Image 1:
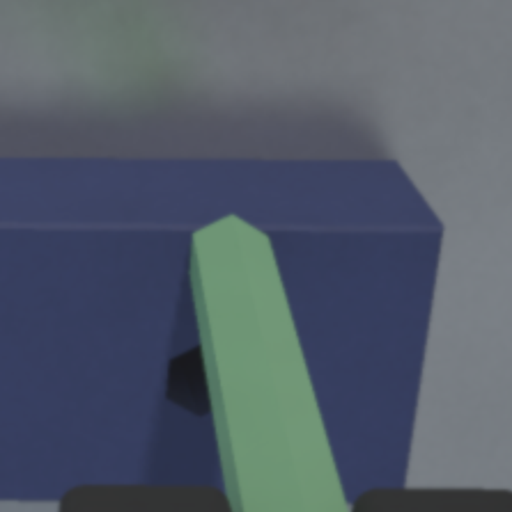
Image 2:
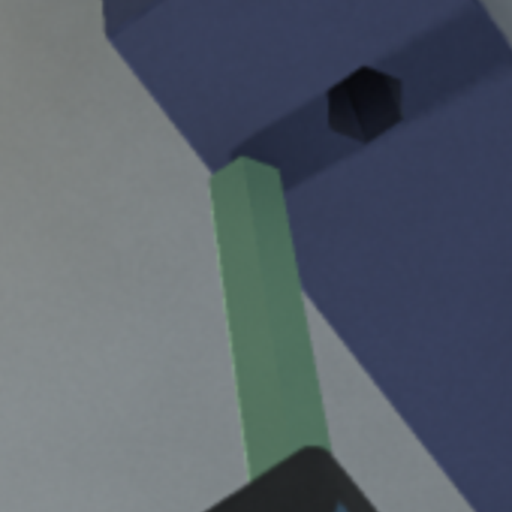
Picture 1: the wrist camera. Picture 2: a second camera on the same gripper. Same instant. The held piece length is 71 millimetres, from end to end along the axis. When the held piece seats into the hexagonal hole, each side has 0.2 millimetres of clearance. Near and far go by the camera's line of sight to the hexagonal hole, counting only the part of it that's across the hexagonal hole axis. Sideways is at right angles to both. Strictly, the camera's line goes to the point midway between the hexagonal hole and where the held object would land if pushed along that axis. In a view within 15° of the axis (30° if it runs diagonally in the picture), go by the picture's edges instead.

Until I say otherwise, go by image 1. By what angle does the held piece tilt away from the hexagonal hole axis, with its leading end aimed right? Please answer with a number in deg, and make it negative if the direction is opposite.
4
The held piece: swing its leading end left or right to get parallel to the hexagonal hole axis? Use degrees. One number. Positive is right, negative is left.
-4
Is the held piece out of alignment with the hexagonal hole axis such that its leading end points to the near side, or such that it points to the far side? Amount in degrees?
far side, 7°
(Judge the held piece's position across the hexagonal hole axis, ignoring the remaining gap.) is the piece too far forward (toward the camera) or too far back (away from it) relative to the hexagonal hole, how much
too far forward, 11.6 mm
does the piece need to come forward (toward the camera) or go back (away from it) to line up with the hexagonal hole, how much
back, 11.6 mm
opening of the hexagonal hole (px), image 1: (203,379)
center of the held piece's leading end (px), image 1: (228,255)
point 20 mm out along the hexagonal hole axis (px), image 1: (242,480)
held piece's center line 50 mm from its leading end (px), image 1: (278,472)
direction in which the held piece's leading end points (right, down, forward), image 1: [0.13, -0.36, 0.92]
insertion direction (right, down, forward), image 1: [0.02, -0.44, 0.90]
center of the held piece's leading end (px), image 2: (244,190)
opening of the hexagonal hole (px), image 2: (365,104)
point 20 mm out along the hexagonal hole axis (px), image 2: (399,190)
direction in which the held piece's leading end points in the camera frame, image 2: [0.05, -0.64, 0.77]
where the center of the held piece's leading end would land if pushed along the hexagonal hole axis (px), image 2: (242,181)
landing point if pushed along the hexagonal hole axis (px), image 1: (224,246)
